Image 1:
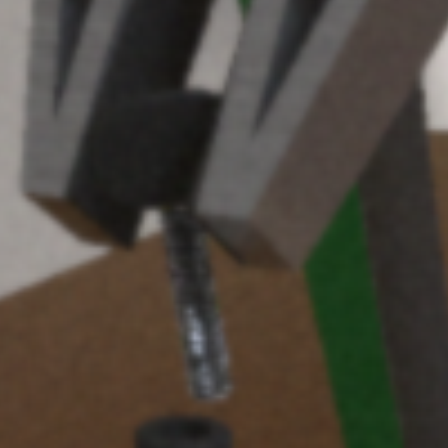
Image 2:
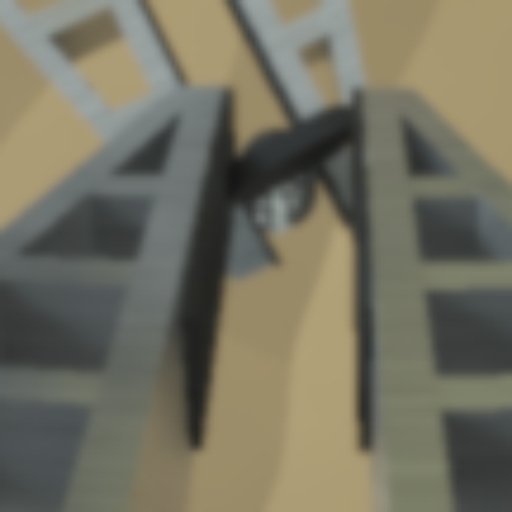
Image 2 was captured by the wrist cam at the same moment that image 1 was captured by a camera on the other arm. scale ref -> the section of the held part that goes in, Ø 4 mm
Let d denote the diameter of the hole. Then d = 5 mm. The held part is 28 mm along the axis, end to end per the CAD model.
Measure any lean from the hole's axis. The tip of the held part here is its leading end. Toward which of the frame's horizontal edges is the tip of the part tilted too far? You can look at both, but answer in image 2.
Toward the bottom edge
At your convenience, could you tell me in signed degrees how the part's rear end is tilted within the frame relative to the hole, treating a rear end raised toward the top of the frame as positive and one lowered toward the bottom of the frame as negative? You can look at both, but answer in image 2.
+10.0°
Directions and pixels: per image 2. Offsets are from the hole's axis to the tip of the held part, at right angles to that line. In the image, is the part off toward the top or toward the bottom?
Bottom
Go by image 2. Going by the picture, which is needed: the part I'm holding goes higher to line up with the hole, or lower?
higher
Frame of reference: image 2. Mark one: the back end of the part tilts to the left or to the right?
right
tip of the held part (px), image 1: (211, 392)
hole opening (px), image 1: (183, 429)
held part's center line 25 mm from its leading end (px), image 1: (166, 129)
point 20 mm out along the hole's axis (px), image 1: (181, 206)
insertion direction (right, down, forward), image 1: [0.00, 0.98, 0.20]
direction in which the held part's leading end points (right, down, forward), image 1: [0.15, 0.94, 0.31]
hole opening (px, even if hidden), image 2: (277, 168)
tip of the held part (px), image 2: (276, 216)
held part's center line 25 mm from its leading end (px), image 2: (291, 148)
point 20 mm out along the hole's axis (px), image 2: (271, 145)
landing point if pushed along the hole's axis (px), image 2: (277, 217)
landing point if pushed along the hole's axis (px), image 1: (211, 411)
